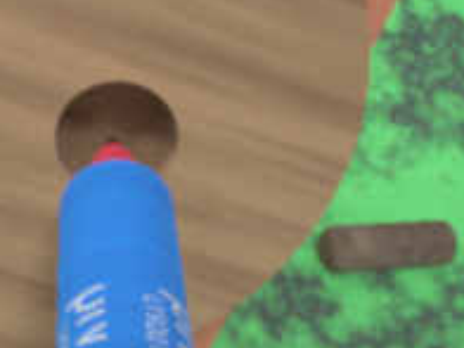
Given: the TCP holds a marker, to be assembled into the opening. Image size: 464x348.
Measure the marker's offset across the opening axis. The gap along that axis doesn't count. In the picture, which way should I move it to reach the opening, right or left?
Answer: right
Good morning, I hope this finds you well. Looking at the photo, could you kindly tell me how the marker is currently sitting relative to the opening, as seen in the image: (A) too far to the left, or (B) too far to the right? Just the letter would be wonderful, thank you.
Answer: A
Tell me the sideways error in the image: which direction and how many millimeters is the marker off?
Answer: Left, 0.8 mm
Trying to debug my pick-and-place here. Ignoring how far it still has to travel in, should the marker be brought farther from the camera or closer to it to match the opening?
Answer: Farther
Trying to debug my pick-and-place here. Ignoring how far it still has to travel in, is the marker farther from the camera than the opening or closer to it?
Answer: Closer
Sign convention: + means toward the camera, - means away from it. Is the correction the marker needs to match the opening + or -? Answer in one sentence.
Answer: The correction is -.
